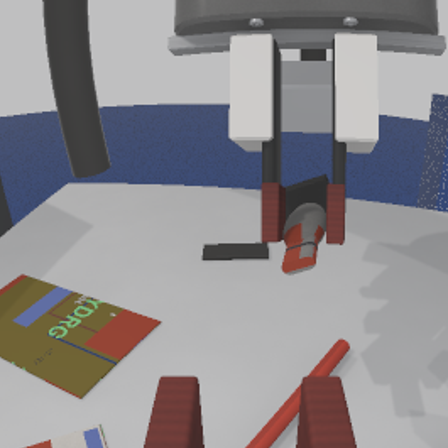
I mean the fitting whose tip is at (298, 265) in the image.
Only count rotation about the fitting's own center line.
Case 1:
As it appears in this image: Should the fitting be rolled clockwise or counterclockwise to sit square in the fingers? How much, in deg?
20 deg clockwise

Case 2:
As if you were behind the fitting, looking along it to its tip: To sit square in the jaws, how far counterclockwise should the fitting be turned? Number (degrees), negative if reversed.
+20

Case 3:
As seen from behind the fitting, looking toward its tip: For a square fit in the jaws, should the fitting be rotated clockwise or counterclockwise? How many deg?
20 deg counterclockwise

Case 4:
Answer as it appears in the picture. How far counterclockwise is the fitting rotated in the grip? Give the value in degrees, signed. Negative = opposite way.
+20
